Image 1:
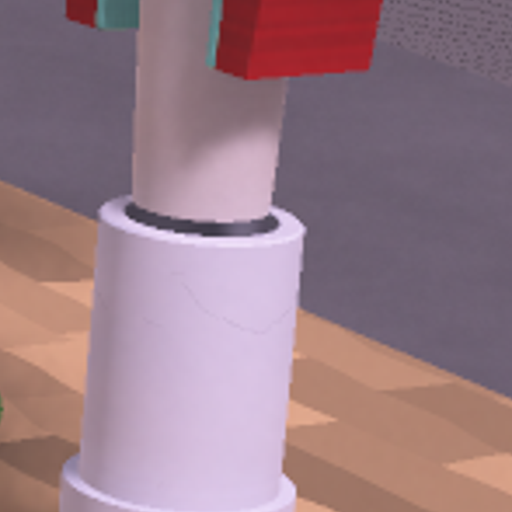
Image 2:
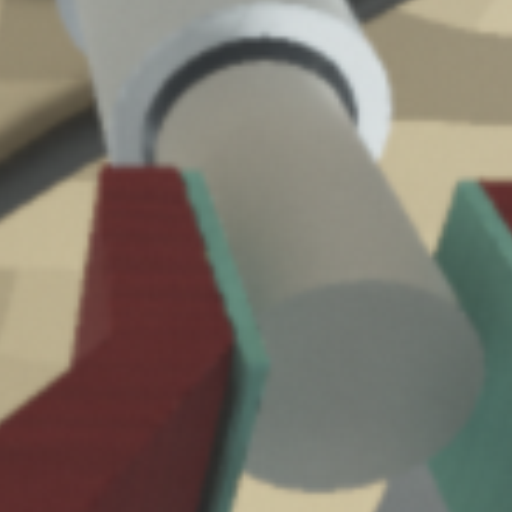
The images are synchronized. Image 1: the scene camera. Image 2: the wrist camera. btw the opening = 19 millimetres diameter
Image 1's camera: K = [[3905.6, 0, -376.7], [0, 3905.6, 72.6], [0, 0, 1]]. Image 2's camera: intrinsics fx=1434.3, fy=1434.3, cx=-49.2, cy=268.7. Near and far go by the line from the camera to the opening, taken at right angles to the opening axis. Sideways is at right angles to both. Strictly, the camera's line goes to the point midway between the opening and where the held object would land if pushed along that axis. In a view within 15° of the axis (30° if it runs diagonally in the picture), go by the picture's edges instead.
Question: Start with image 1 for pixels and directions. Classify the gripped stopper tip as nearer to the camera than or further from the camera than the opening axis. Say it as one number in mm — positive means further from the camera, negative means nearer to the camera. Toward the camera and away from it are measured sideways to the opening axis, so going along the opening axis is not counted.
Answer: 0
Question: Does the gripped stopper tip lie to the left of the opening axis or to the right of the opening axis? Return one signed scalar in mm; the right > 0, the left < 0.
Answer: 0
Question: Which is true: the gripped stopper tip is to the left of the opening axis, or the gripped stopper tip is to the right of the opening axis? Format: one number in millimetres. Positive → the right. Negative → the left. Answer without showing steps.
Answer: 0
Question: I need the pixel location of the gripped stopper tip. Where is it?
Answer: (200, 204)
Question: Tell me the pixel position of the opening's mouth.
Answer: (201, 216)
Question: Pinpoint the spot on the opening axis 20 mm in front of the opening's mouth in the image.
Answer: (215, 56)
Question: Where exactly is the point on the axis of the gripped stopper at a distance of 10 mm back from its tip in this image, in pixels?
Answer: (207, 124)
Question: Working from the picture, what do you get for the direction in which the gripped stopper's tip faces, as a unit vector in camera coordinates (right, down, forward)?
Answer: [-0.06, 0.98, 0.21]
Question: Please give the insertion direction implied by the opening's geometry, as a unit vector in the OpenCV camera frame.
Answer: [-0.05, 0.98, 0.22]
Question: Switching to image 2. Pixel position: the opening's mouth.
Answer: (249, 133)
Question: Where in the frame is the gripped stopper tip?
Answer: (251, 146)
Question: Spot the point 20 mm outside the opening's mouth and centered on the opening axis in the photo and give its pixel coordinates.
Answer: (299, 268)
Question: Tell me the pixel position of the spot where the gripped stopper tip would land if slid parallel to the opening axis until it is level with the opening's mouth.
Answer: (248, 137)
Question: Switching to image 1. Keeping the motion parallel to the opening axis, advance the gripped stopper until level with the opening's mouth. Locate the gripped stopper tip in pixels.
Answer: (199, 217)
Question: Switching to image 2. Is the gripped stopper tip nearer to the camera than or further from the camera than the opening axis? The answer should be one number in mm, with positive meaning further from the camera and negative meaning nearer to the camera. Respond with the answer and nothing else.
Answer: 0
